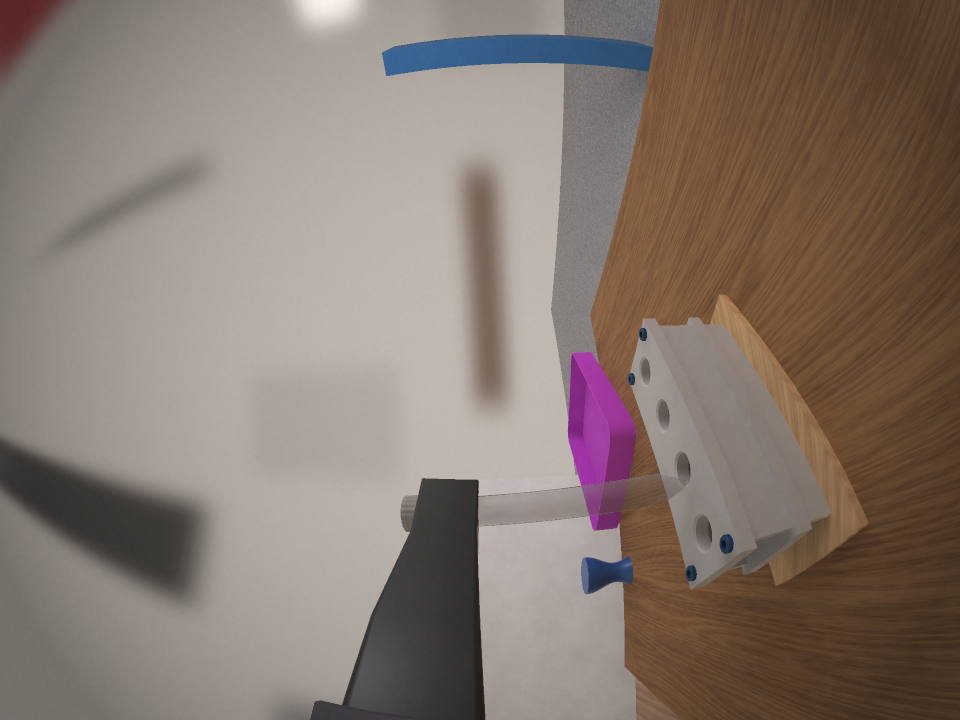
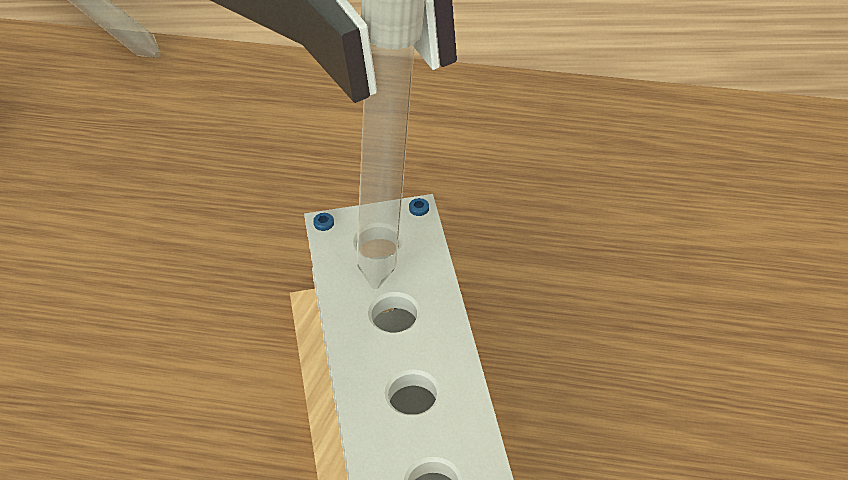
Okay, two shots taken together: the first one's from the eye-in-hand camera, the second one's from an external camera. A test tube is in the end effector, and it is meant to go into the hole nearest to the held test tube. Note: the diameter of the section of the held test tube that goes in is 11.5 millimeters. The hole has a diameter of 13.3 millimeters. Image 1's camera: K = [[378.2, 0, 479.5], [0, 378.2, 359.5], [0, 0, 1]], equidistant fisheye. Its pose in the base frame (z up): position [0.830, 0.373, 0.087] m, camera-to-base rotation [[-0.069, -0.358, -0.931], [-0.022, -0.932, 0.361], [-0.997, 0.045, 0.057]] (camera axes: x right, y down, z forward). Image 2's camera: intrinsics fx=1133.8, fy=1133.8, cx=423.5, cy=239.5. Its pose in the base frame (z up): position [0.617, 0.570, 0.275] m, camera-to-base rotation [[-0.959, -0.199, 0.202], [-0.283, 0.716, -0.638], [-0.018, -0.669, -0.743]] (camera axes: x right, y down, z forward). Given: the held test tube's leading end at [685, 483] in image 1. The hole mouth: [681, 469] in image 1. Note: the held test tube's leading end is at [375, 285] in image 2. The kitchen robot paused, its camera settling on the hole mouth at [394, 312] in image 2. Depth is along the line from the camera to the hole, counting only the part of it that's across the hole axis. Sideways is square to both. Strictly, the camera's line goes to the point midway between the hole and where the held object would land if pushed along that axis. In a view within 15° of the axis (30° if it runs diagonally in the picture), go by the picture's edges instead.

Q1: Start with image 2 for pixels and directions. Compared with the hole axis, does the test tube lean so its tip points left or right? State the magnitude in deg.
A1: 5° left
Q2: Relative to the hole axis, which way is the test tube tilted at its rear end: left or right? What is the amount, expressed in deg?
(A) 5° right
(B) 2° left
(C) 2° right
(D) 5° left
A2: A
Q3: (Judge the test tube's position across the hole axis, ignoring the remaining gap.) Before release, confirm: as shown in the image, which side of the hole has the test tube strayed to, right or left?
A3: Left
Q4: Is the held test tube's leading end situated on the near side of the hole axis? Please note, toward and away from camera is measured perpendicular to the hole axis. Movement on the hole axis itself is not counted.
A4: No
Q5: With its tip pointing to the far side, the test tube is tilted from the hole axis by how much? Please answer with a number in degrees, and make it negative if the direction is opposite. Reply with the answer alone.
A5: -1
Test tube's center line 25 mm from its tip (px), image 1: [622, 495]
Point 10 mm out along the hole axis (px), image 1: [659, 472]
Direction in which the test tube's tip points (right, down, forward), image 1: [0.99, -0.12, -0.12]
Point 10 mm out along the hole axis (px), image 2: [392, 290]
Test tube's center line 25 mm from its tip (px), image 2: [378, 226]
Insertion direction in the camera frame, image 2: [0.02, 0.67, 0.74]
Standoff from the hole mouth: 3.0 mm
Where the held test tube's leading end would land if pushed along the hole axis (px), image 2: [375, 291]
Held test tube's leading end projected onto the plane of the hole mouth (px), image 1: [691, 482]
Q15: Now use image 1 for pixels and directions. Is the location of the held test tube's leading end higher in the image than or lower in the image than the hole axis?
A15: Lower
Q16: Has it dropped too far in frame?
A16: Yes
